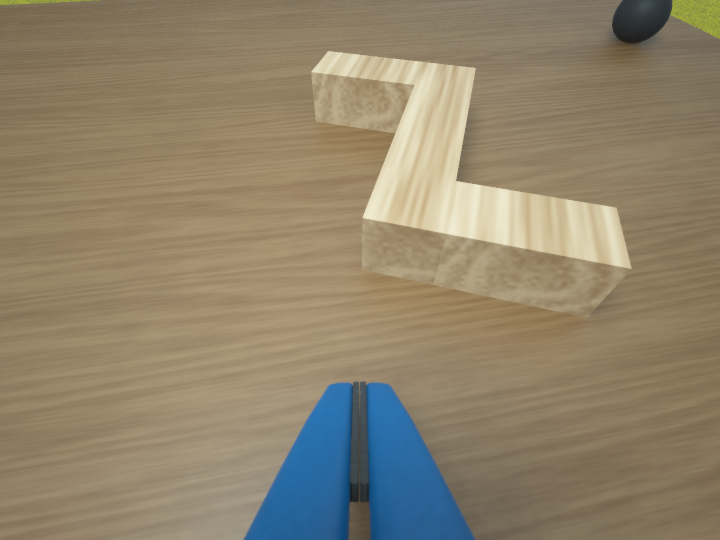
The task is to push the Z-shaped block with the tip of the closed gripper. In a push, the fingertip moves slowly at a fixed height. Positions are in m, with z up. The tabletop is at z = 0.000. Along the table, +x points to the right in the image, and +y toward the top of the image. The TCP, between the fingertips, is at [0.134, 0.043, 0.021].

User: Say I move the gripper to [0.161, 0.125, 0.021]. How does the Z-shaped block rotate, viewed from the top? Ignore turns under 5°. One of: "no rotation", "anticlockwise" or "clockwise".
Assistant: no rotation

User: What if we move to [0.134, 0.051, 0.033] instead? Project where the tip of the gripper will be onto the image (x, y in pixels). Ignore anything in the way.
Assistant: [359, 342]

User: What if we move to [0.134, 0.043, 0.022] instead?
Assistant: [359, 386]

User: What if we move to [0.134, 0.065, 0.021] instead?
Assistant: [359, 318]

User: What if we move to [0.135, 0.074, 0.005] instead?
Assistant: [363, 320]
